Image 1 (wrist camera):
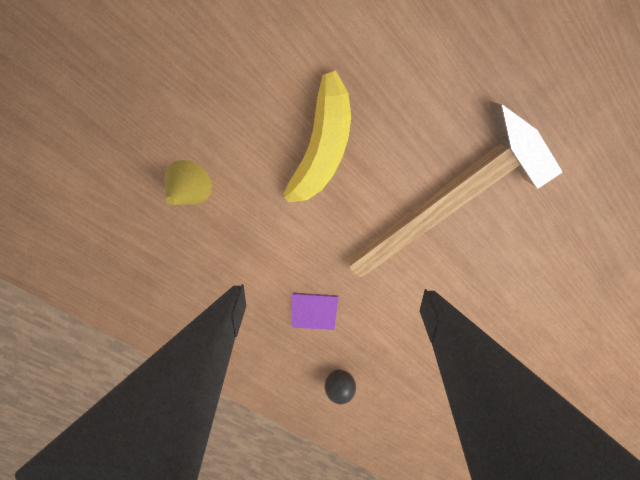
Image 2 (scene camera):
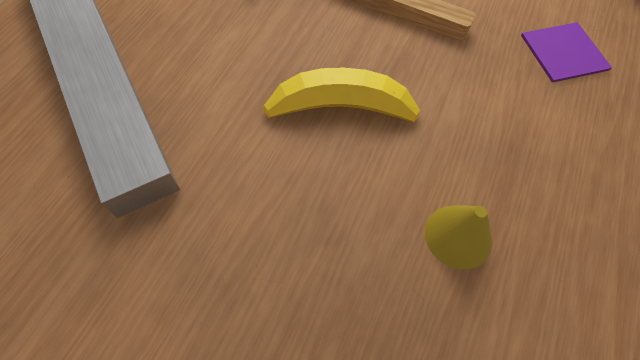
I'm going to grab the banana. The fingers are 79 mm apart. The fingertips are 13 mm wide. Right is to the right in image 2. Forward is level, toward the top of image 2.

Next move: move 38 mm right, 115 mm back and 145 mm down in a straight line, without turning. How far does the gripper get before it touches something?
All the way
